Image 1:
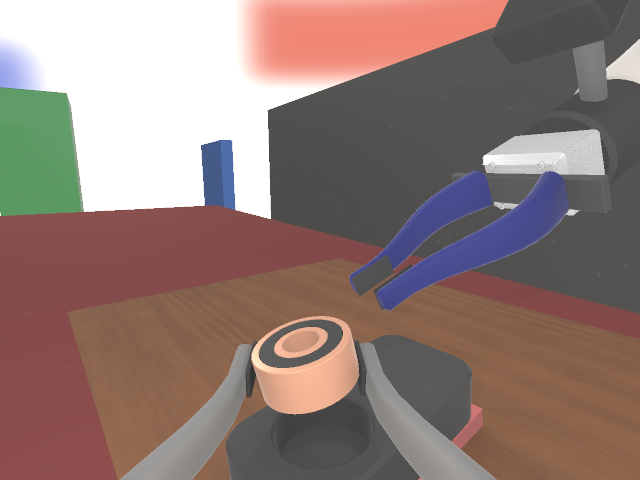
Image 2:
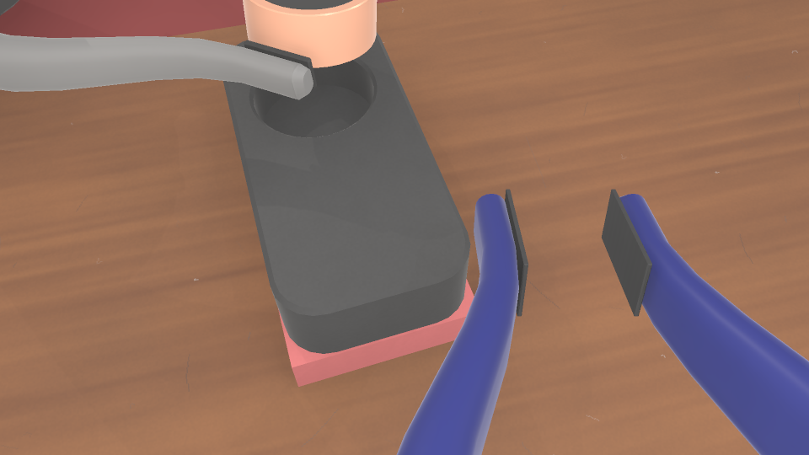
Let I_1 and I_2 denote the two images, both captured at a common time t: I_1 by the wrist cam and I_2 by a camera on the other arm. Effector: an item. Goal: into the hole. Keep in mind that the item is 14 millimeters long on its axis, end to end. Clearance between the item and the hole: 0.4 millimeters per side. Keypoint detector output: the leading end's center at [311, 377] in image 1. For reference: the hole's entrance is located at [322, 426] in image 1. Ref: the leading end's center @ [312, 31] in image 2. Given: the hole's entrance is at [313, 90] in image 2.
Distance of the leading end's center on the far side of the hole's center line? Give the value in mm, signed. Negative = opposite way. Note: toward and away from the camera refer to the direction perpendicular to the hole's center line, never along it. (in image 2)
1.5
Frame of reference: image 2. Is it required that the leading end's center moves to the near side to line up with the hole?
Yes
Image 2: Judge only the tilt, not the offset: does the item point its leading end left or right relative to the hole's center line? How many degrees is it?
5° left
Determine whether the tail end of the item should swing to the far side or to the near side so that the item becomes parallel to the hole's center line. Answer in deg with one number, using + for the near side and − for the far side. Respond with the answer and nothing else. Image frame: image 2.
8
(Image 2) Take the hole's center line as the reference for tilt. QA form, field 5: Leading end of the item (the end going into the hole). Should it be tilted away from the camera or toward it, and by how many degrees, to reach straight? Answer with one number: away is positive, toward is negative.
8°
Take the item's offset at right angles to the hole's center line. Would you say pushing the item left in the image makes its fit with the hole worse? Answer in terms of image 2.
No
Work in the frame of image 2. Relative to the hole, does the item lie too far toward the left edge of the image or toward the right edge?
It lies too far toward the right edge.
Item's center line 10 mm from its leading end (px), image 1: [303, 351]
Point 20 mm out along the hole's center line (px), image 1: [318, 375]
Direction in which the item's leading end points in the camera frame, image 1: [0.24, 0.94, 0.24]
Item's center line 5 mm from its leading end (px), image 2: [311, 14]
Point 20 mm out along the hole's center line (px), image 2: [303, 33]
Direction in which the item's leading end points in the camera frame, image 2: [-0.05, 0.69, 0.73]
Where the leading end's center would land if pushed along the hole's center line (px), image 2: [320, 85]
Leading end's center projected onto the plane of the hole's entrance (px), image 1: [315, 424]
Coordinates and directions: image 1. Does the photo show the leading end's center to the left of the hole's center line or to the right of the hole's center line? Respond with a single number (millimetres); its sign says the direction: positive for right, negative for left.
-2.5
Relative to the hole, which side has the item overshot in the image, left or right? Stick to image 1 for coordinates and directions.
Left
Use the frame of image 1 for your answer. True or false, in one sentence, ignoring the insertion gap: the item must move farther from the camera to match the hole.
False, it must not move farther from the camera.
